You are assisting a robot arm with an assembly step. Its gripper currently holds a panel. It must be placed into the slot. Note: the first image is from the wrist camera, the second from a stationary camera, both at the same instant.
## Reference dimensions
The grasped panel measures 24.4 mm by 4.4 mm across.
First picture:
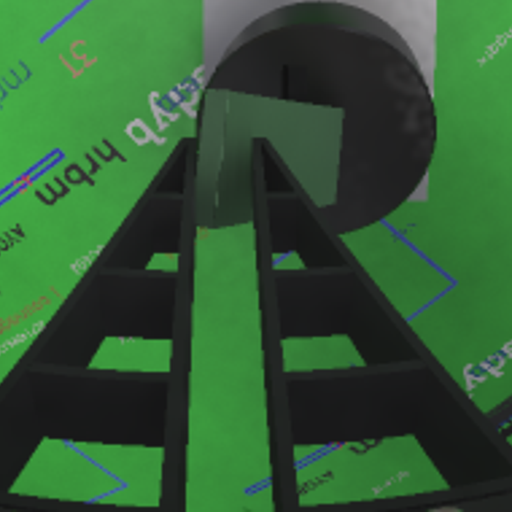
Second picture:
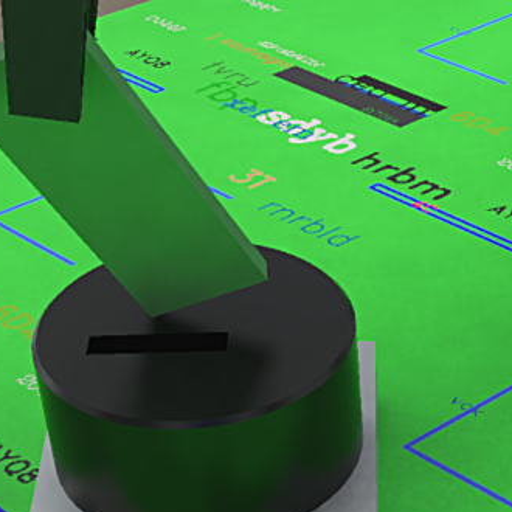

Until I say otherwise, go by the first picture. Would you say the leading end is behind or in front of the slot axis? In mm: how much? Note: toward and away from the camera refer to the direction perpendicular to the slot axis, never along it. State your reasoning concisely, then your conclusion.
The first picture: leading end at [331, 155], slot at [293, 113]
The second picture: leading end at [209, 290], slot at [157, 343]
Let g be the gap along the axis, d the offset away from the first picture's camera, and s the offset to the right in the first picture
s ≈ 10.1 mm
In the first picture it looks 9.5 mm out along the axis: 0.34 g + 0.94 d - 0.07 s = 9.5
In the second picture it looks 8.6 mm out along the axis: 0.82 g - 0.12 d + 0.56 s = 8.6
Solving: g = 4.9 mm, d = 9.1 mm
Answer: 9.1 mm behind

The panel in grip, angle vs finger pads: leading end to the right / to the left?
right

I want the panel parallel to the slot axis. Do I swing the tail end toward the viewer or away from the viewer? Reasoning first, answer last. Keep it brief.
Leading end at [331, 155]
50 mm back along its center line: [252, 158]
If it were straight, that would be at [329, 254]
The difference has a component of 76.8 px toward the viewer
At about 4.52 px/mm, that's 76.8 / 4.52 = 17.0 mm
Its tail end leans asin(17.0 / 50) = 20° that way, so its leading end points away from the viewer
Answer: away

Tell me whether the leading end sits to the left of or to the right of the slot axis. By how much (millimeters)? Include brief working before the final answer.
Leading end at [331, 155], slot at [293, 113]
Gap along the axis ≈ 5.0 mm
Pushed straight in, it lands at [331, 148]
Its miss has a component of 40.4 px to the right
Scale that way ≈ 4.0 px/mm
Offset = 40.4 / 4.0 = 10.1 mm
Answer: 10.1 mm right

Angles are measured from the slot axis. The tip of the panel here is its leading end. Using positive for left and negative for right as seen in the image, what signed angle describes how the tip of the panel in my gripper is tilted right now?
-18°

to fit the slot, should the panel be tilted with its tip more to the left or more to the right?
left
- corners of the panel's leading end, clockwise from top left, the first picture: [327, 107], [344, 108], [335, 203], [318, 201]
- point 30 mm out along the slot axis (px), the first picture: [286, 159]
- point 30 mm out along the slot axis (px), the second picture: [136, 204]
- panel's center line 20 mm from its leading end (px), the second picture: [157, 228]
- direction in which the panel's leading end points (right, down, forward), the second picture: [0.33, 0.44, 0.83]
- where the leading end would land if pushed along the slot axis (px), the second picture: [212, 312]

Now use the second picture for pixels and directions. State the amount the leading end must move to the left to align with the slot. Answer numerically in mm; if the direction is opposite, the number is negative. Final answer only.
10.9

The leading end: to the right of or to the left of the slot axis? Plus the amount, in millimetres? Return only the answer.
10.9 mm right
